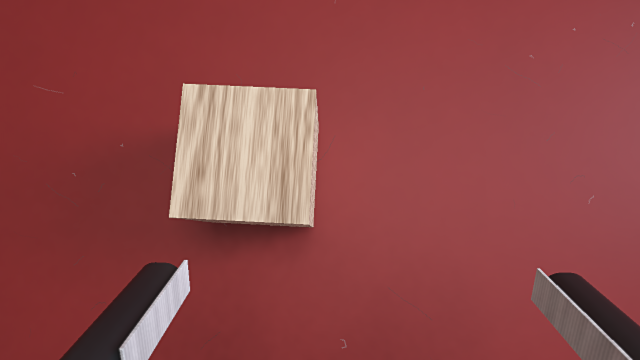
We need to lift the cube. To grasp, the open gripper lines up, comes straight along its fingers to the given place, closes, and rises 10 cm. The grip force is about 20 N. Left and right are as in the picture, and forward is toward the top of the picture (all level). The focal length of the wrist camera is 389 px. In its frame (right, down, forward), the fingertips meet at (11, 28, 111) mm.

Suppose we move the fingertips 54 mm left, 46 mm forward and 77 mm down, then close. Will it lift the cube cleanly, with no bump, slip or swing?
Yes

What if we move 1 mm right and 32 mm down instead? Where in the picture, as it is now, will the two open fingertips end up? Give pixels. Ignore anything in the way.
(221, 266) and (489, 273)

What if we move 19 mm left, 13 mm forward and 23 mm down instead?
(159, 231) and (439, 238)
